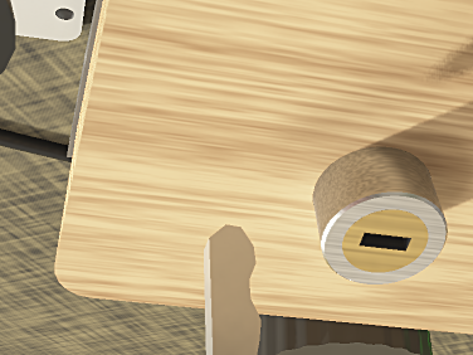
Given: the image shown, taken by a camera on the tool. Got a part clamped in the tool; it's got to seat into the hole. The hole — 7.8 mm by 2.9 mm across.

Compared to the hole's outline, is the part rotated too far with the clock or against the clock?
with
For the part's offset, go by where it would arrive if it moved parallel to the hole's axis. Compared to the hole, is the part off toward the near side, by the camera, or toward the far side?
Toward the near side, 11.5 mm.
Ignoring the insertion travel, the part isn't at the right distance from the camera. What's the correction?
Move it farther from the camera.
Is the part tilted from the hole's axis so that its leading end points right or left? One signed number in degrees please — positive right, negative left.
0
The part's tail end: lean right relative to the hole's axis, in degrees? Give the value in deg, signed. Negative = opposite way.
0
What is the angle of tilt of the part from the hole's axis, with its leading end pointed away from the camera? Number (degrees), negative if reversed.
0
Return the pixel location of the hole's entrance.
(385, 241)
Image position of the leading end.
(230, 232)
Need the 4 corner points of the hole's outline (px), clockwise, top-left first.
(364, 232), (411, 237), (405, 250), (358, 245)
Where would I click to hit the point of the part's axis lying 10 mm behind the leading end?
(234, 290)
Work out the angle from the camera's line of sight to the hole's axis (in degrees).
50
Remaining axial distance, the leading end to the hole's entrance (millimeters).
3.5 mm
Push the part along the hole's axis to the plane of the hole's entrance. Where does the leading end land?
(229, 213)
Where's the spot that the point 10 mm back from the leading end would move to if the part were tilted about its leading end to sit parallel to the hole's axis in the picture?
(234, 290)
